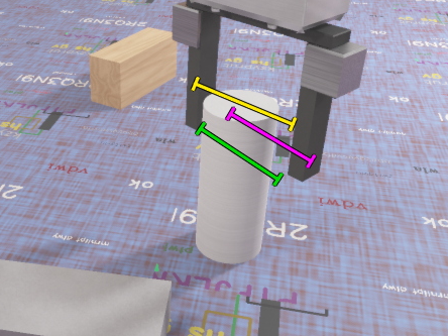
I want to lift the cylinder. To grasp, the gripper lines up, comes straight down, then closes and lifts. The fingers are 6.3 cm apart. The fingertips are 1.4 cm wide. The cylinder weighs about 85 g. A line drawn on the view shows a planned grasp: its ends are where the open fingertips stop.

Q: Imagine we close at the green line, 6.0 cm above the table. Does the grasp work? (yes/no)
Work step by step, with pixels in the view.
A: Open fingertips: (200, 128) and (277, 179)
Way in: clear.
The fingers overlap it by 2.7 cm from their tips.
Width at the pads: 3.6 cm
Once gripped, the pads press on it head-on.
Weight: about 85 g
Center of mass: (234, 178), 0.0 cm horizontally from the middle of where it's gripped
The pads can hold that.
Answer: yes
